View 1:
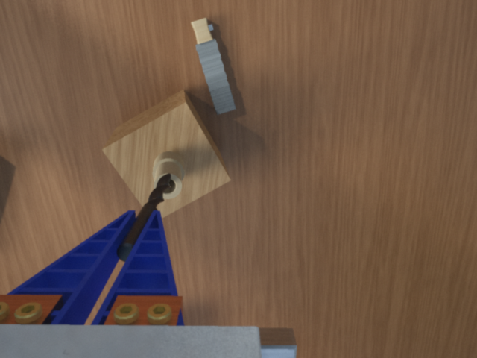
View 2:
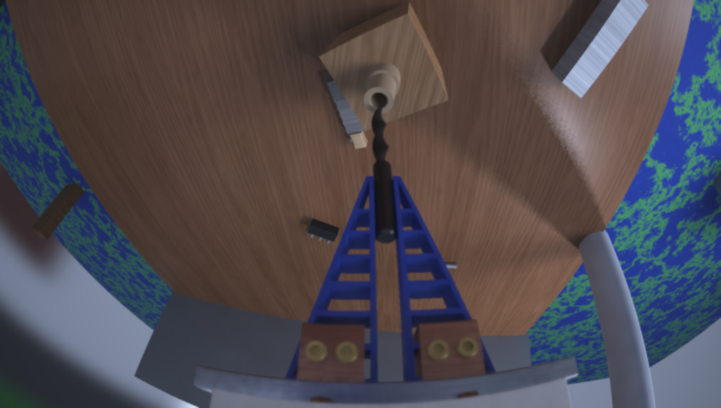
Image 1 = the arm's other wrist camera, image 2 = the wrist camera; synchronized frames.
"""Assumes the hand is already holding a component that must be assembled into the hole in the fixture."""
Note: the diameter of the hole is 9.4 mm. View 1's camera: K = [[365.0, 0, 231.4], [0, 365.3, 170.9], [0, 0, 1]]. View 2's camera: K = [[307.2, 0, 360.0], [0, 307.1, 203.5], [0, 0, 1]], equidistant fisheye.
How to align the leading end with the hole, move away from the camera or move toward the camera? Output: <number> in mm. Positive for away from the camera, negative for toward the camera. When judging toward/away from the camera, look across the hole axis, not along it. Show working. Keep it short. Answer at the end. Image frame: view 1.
View 1: leading end at (167, 179), hole at (167, 186)
View 2: leading end at (378, 111), hole at (378, 100)
Let g be the gap along the axis, d the offset away from view 1's camera, and s the offset to the right in view 1
s ≈ -0.6 mm
In view 1 it looks -4.1 mm out along the axis: 0.38 g + 0.93 d = -4.1
In view 2 it looks 5.9 mm out along the axis: 0.44 g - 0.9 d + 0.09 s = 5.9
Solving: g = 2.5 mm, d = -5.4 mm
=> +5.4

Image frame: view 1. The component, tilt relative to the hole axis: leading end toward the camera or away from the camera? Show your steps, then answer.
Leading end at (167, 179)
50 mm back along its center line: (148, 214)
If it were straight, that would be at (164, 218)
The difference has a component of 3.4 px toward the camera
At about 2.0 px/mm, that's 3.4 / 2.0 = 1.7 mm
Its back end leans asin(1.7 / 50) = 2° that way, so its leading end points away from the camera
=> Away

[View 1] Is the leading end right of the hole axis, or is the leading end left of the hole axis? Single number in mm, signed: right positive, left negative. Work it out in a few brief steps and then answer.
Leading end at (167, 179), hole at (167, 186)
Gap along the axis ≈ 2.4 mm
Pushed straight in, it lands at (167, 177)
Its miss has a component of 1.1 px left
Scale that way ≈ 1.73 px/mm
Offset = 1.1 / 1.73 = 0.6 mm
=> -0.6

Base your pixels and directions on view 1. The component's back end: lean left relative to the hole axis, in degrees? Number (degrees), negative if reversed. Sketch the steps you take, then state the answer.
Leading end at (167, 179)
50 mm back along its center line: (148, 214)
If it were straight, that would be at (164, 218)
The difference has a component of 16.7 px left
At about 2.27 px/mm, that's 16.7 / 2.27 = 7.4 mm
Its back end leans asin(7.4 / 50) = 9° that way, so its leading end points right
=> +9
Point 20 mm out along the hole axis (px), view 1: (167, 200)
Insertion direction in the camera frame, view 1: [-0.14, -0.34, 0.93]
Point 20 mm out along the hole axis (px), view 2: (374, 117)
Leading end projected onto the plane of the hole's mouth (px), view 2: (378, 109)
